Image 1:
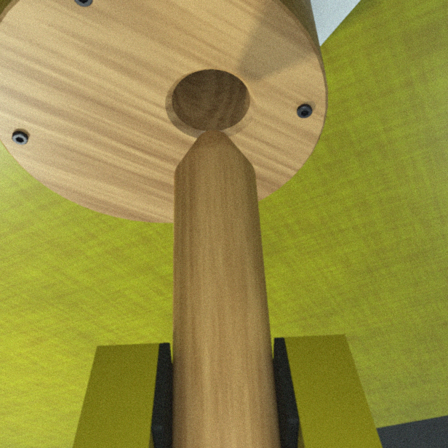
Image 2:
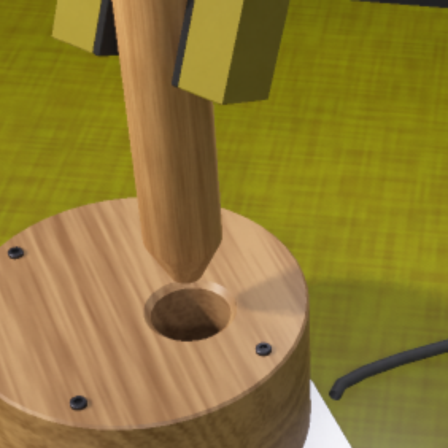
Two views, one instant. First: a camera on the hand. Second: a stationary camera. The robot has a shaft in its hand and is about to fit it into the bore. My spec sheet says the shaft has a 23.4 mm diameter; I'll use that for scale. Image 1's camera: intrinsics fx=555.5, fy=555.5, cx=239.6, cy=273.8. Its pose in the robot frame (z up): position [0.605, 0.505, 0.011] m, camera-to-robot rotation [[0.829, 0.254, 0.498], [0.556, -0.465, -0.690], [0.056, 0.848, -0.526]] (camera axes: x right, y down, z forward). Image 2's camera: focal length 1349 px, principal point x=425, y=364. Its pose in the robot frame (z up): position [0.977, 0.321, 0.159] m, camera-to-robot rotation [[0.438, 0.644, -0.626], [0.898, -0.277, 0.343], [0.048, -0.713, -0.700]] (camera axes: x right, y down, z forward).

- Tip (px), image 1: x=213, y=142
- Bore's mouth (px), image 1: x=211, y=106
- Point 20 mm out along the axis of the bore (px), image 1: x=213, y=153
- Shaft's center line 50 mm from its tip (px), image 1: x=219, y=285
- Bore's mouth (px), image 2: x=190, y=309
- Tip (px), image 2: x=186, y=272
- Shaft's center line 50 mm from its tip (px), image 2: x=172, y=135
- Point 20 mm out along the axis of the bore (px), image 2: x=185, y=260
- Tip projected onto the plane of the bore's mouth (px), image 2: x=190, y=310
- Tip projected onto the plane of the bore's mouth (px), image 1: x=211, y=107
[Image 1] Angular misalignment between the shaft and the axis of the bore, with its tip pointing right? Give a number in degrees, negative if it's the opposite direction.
0
